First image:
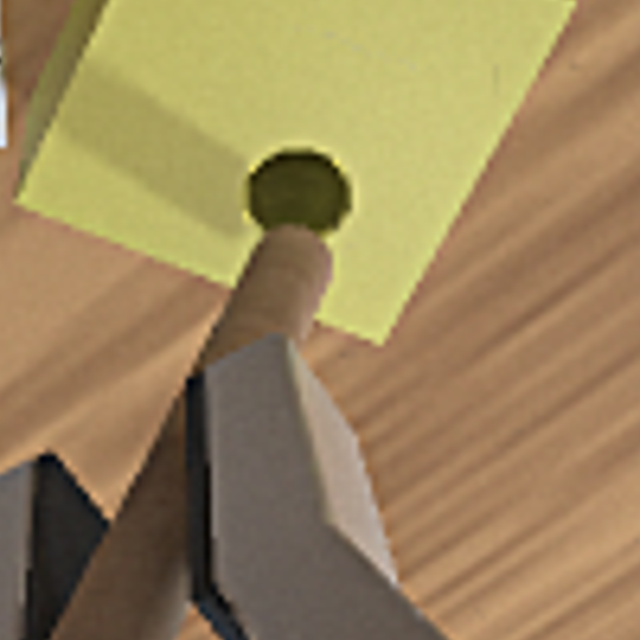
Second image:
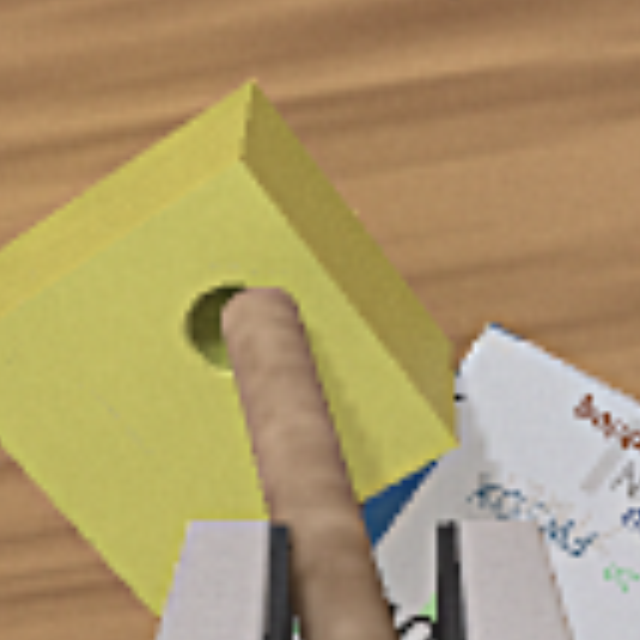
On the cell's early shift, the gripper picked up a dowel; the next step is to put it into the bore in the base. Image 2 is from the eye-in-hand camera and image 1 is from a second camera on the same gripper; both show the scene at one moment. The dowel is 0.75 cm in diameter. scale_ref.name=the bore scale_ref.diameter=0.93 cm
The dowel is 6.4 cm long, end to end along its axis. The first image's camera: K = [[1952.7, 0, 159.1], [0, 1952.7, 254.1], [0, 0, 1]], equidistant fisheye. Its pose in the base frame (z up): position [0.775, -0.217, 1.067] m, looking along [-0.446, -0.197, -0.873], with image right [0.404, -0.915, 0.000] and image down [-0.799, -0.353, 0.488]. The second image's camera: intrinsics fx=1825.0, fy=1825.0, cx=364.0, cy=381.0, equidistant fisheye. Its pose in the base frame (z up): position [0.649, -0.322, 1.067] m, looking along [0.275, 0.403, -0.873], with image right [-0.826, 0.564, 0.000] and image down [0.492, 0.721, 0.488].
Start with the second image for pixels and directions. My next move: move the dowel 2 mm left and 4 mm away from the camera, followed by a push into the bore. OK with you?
Not yet. Swing the dowel's back end 13 deg left and 8 deg toward the camera, pivoting on its tip. Then make that move, and guide it straight in.
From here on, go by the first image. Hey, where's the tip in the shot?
(293, 263)
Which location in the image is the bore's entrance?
(296, 197)
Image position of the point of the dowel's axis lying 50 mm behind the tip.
(139, 586)
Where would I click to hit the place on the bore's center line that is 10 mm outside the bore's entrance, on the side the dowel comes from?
(303, 251)
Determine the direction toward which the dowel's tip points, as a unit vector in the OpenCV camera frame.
[0.27, -0.44, 0.86]
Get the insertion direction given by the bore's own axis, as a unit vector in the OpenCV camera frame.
[0.00, -0.49, 0.87]
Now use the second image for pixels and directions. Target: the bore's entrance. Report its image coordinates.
(235, 331)
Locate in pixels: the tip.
(260, 318)
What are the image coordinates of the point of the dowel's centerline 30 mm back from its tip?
(320, 537)
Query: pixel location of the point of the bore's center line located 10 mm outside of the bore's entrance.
(228, 382)
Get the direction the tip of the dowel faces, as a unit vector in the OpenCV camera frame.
[-0.21, -0.62, 0.76]
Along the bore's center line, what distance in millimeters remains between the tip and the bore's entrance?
4 mm
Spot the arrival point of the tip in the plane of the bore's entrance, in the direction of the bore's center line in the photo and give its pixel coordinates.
(262, 298)
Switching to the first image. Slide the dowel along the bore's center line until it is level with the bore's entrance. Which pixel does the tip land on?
(290, 240)
